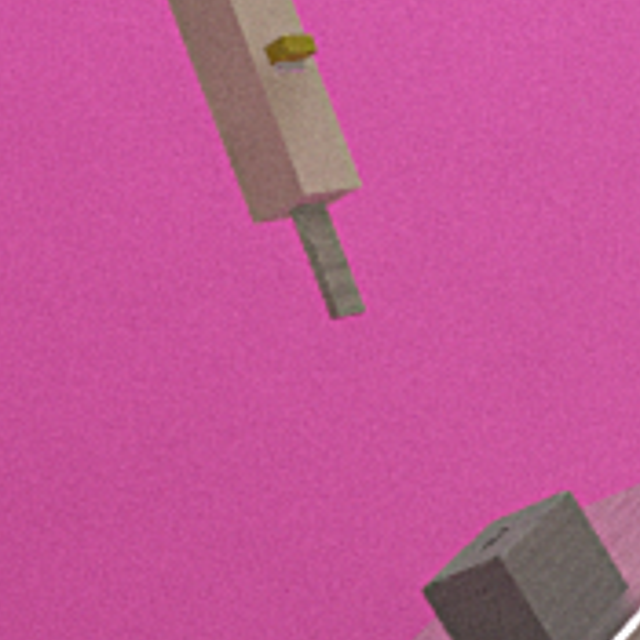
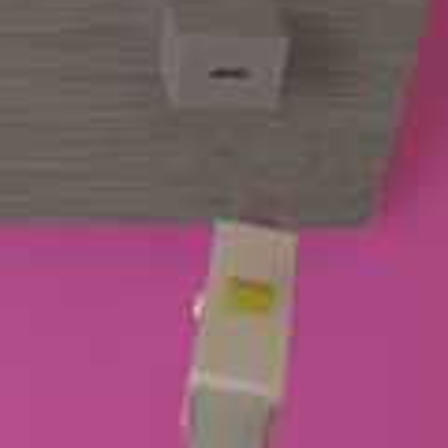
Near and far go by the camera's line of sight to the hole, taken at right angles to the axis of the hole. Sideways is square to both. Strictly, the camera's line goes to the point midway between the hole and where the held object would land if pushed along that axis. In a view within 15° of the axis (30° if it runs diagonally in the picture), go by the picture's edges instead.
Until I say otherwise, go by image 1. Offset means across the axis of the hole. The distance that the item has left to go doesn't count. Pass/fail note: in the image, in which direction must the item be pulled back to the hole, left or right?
Right

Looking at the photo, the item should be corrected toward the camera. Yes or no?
Yes

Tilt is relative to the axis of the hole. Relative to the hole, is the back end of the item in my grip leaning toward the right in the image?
Yes

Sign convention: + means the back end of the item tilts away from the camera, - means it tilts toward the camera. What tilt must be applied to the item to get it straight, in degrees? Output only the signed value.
-11
